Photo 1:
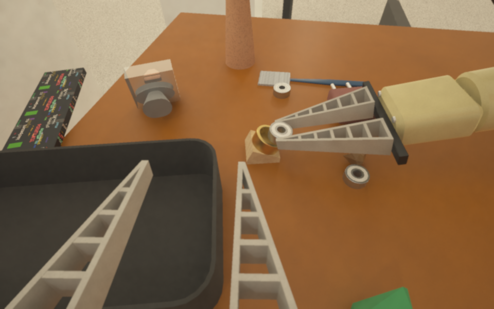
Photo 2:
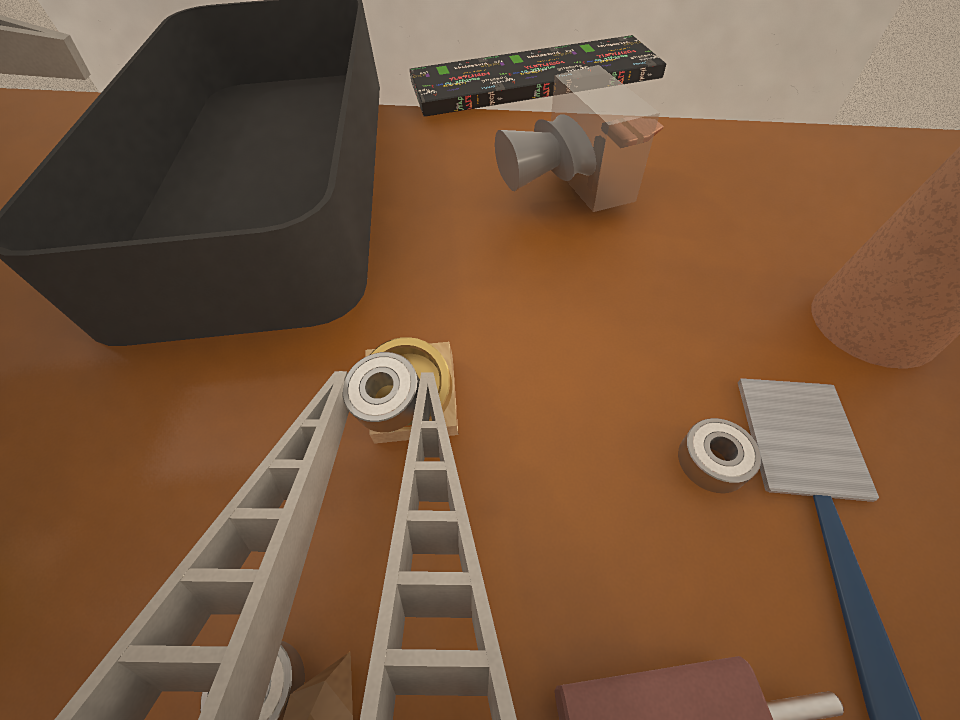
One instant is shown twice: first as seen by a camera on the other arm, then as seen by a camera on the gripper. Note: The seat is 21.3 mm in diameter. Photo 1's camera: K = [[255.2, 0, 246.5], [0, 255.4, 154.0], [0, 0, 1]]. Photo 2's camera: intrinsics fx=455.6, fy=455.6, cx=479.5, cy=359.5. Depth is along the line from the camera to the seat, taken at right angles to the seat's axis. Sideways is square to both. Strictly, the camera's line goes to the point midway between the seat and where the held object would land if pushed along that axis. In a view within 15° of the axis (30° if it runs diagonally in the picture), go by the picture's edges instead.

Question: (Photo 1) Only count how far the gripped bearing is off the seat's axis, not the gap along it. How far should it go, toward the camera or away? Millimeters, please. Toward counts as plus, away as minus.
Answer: -0.8 mm

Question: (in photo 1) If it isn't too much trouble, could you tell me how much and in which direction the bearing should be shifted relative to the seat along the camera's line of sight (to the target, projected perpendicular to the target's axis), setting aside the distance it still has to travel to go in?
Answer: 0.8 mm away from the camera

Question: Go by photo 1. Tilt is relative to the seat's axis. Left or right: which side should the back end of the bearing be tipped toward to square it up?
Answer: Right

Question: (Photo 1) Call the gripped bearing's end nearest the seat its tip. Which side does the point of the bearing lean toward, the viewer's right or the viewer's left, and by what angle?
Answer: The viewer's right, 11°

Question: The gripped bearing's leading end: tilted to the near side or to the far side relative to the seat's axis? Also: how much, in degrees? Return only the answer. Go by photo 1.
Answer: 12° to the far side

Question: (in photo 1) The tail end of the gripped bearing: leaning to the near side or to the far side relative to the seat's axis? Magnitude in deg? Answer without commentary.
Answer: 12° to the near side

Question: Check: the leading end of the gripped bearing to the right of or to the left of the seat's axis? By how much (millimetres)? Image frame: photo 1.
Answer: 6.7 mm right
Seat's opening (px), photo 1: (270, 135)
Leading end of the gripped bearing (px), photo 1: (279, 136)
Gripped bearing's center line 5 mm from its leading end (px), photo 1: (280, 132)
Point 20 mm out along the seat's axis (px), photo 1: (281, 120)
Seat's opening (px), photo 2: (404, 381)
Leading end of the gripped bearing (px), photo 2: (388, 397)
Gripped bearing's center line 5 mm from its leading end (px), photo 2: (383, 390)
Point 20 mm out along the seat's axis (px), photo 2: (391, 368)
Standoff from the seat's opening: 5.1 mm
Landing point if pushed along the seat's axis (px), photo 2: (391, 400)
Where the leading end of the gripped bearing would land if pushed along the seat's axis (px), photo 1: (276, 140)
